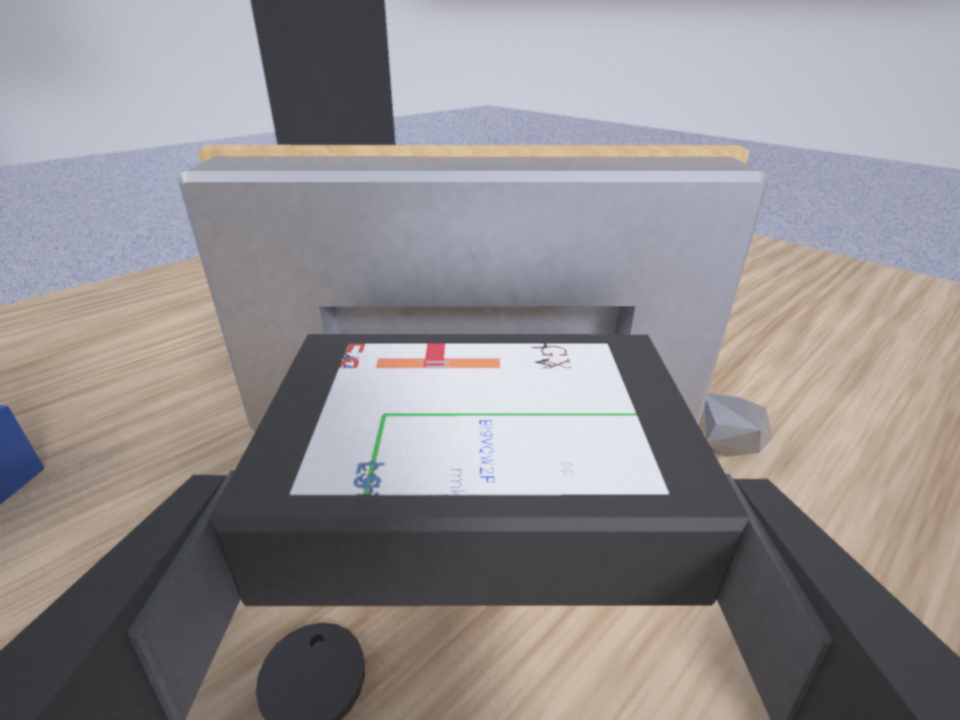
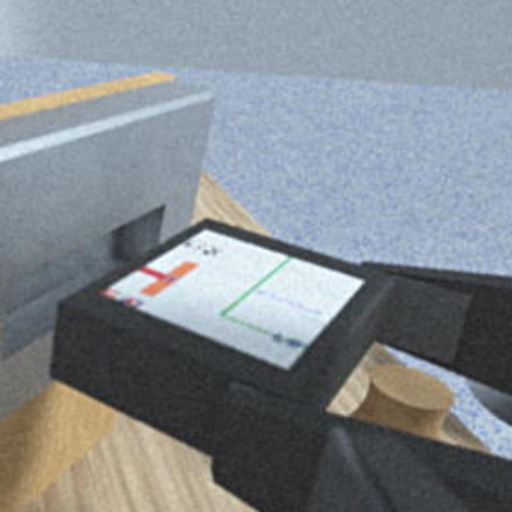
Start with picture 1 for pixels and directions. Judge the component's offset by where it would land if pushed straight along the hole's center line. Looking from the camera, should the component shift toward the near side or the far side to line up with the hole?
Far side
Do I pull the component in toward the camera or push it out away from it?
Push it out away from the camera, 1 mm.
